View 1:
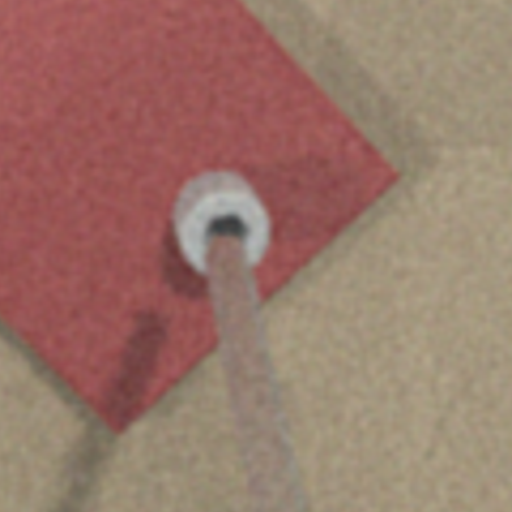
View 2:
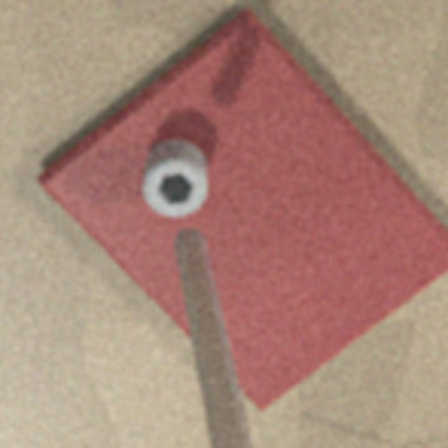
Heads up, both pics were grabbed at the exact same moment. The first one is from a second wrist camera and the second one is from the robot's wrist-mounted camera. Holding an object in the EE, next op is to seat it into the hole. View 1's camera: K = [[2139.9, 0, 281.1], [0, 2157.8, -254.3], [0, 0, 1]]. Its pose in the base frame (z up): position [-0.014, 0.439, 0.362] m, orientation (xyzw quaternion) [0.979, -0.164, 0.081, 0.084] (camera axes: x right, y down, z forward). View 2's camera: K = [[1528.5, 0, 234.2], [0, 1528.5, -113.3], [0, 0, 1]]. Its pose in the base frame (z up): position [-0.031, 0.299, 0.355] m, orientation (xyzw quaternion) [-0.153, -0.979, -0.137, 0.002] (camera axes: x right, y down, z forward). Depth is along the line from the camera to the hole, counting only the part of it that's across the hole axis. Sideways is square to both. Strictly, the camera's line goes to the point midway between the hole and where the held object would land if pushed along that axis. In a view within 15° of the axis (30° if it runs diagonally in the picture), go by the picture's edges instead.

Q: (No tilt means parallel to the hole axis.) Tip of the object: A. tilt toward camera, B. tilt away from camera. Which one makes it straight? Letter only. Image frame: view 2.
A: A

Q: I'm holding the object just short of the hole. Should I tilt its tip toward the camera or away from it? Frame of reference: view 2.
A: Toward the camera.

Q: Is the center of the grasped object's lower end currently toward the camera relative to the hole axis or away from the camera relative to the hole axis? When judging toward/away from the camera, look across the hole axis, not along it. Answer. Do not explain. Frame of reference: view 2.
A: Away

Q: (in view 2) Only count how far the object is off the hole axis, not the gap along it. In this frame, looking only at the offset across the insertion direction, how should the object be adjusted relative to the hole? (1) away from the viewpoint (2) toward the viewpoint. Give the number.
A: 2

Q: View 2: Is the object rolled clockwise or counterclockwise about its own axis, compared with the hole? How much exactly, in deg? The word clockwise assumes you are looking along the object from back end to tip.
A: 6° clockwise

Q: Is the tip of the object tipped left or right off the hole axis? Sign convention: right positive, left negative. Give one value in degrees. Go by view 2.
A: -4

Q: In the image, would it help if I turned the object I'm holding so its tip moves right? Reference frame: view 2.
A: Yes
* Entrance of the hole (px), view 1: [226, 236]
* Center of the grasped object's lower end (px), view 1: [225, 253]
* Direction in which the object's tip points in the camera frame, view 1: [-0.12, -0.20, 0.97]
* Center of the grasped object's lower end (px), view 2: [189, 240]
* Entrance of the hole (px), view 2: [175, 189]
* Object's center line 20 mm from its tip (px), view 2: [208, 333]
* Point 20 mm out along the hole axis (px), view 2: [177, 283]
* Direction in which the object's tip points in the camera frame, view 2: [-0.12, -0.20, 0.97]
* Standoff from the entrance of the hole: 8.1 mm
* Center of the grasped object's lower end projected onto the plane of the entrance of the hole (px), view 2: [188, 203]
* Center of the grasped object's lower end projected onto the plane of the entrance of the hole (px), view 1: [208, 215]

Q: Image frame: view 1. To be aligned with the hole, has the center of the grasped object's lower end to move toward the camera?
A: No

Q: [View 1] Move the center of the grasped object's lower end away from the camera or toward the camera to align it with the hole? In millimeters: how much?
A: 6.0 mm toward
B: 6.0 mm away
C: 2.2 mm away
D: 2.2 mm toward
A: C
